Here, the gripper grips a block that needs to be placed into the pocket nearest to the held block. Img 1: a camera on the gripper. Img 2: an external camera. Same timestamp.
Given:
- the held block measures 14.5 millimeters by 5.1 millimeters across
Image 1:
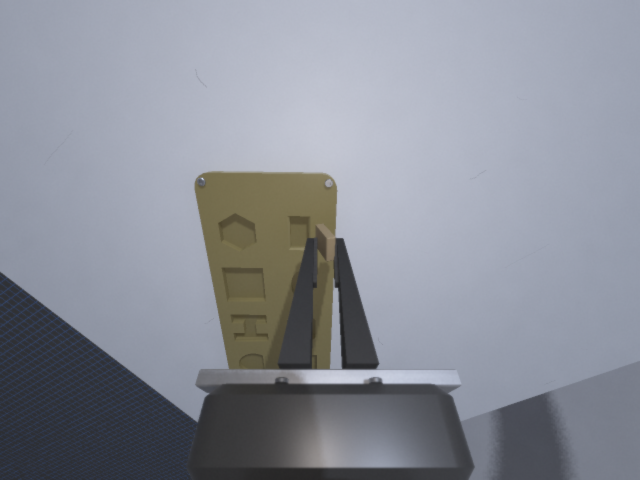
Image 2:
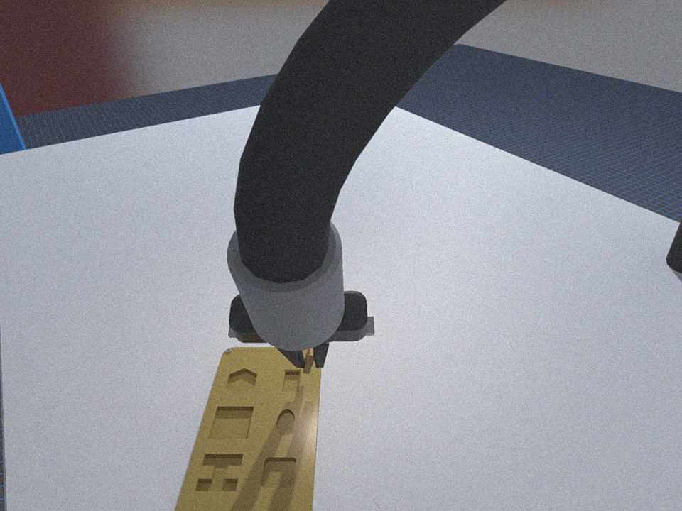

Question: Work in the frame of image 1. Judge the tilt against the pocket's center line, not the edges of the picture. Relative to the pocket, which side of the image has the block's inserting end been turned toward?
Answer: Left

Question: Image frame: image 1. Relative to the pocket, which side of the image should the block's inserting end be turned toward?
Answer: Right

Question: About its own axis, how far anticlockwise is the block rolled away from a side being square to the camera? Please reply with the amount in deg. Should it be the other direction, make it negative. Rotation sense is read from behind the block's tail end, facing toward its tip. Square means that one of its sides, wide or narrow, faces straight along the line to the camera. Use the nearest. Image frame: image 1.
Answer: -34.8

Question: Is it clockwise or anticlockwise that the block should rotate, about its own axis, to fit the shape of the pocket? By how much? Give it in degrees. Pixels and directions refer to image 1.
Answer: Clockwise, 0.7°

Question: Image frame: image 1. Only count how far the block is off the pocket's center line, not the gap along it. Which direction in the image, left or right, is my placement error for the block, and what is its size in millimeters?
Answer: Right, 12.9 mm

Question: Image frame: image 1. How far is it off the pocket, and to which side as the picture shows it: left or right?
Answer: 12.9 mm to the right

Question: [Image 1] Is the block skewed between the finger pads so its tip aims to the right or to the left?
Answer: Left

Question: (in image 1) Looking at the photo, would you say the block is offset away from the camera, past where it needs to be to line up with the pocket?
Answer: No

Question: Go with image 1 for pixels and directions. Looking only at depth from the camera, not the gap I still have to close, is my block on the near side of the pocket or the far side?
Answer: It's on the near side.
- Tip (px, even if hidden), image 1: [319, 234]
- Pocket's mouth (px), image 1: [299, 233]
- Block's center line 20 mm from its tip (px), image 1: [329, 248]
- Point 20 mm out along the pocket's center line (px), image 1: [296, 246]
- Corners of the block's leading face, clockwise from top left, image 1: [315, 224], [322, 224], [322, 243], [315, 244]
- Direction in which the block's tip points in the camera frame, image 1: [-0.30, -0.40, 0.87]
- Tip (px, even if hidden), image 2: [306, 367]
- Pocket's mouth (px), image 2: [291, 380]
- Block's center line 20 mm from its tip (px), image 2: [312, 351]
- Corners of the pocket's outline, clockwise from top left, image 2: [284, 370], [299, 370], [297, 390], [281, 390]
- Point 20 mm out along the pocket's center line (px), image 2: [289, 363]
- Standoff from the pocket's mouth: 11.2 mm
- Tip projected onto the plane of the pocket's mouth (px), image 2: [307, 376]
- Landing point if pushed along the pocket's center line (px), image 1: [319, 228]

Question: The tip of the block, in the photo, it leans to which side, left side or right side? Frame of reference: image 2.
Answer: left

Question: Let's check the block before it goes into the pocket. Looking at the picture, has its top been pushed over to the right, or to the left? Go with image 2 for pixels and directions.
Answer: Right
